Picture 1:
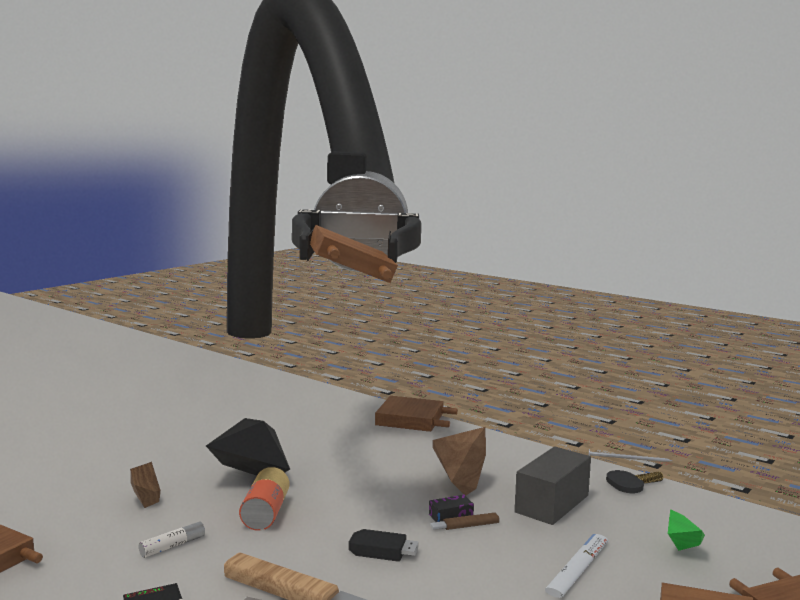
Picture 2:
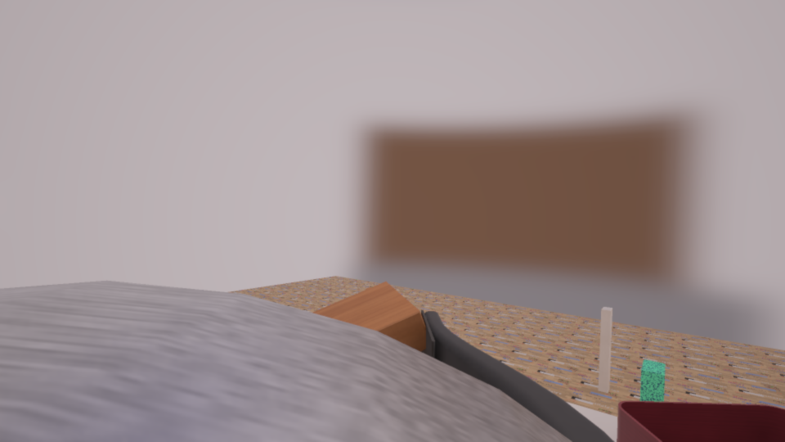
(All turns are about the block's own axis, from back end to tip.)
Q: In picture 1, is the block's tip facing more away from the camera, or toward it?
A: Toward
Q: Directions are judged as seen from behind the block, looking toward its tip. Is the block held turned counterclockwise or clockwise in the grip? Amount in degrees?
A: Counterclockwise, 21°
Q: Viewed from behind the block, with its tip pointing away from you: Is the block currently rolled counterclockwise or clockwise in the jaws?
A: Counterclockwise
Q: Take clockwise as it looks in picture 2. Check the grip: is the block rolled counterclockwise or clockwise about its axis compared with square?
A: Counterclockwise
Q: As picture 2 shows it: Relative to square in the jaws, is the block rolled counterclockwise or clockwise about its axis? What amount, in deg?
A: Counterclockwise, 21°
